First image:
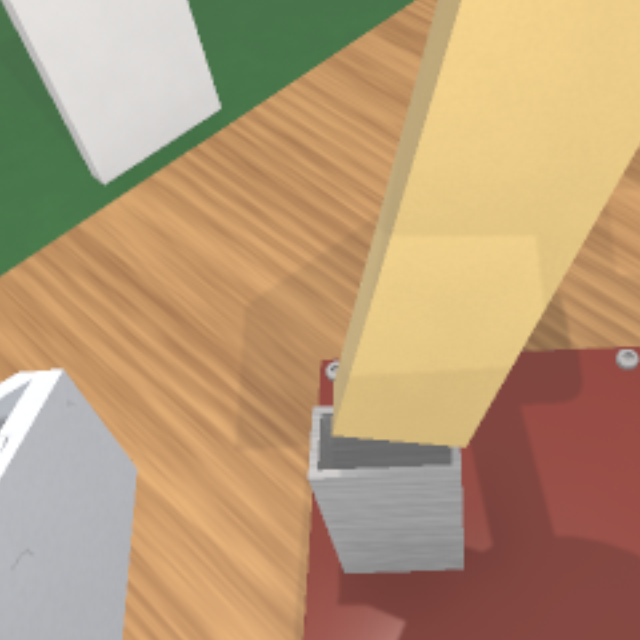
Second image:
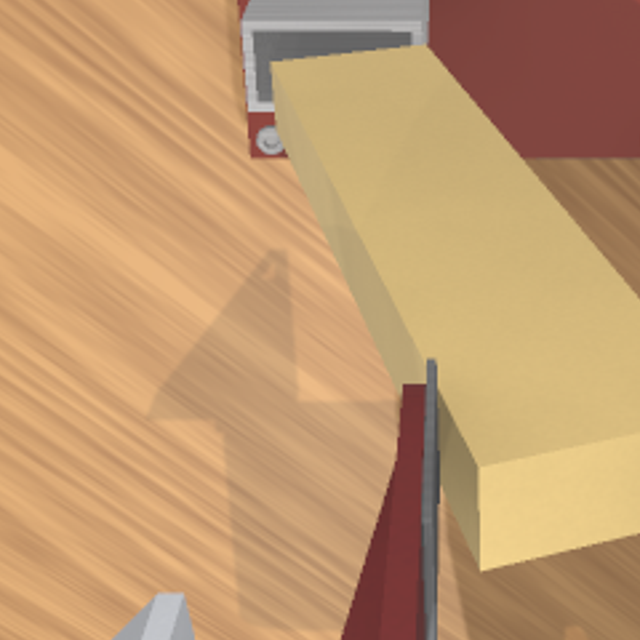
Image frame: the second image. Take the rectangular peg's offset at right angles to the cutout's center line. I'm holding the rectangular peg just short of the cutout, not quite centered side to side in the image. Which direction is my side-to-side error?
Rightward.
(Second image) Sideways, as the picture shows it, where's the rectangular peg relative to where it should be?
Too far right
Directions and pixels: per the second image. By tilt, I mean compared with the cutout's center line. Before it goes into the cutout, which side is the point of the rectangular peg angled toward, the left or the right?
It's angled toward the left.
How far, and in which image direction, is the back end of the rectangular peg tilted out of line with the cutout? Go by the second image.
16° to the right
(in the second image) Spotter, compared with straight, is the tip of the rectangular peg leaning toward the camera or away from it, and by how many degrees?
Away from the camera, 5°
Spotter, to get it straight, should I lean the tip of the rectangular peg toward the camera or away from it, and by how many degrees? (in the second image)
Toward the camera, 5°
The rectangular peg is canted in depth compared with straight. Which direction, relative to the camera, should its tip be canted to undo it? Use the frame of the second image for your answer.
Toward the camera
